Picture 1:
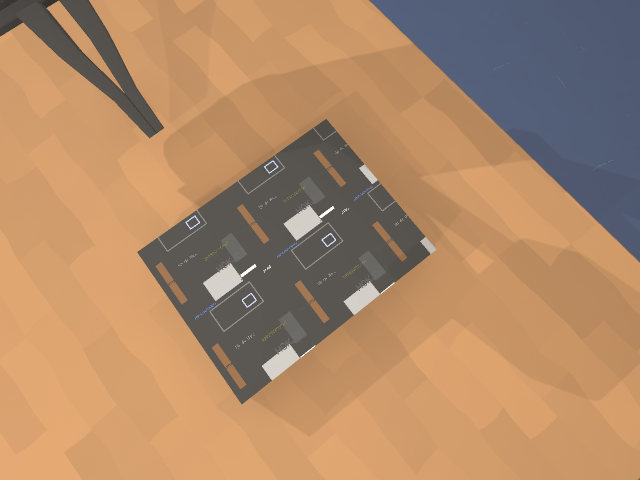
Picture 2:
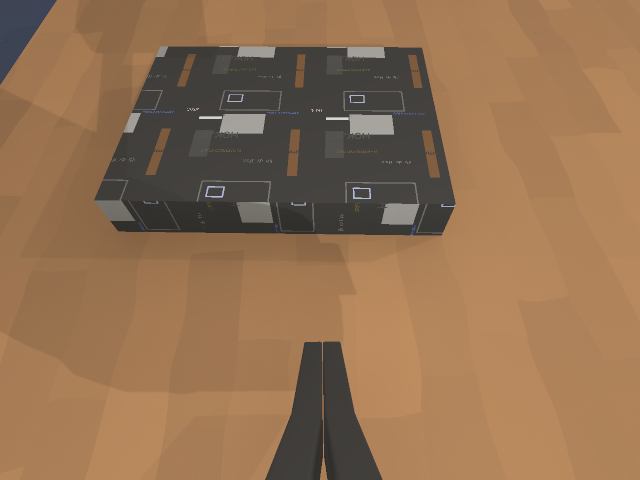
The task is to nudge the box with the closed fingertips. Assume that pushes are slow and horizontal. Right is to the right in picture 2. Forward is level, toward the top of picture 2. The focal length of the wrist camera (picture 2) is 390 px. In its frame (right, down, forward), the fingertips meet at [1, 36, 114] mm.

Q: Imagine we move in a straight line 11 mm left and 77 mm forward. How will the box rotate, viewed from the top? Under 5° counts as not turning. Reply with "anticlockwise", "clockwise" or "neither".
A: neither

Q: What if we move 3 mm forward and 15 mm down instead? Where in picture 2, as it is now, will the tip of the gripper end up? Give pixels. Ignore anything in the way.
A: [322, 366]

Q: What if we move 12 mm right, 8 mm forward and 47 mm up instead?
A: [381, 259]

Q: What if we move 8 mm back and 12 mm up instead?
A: [322, 379]
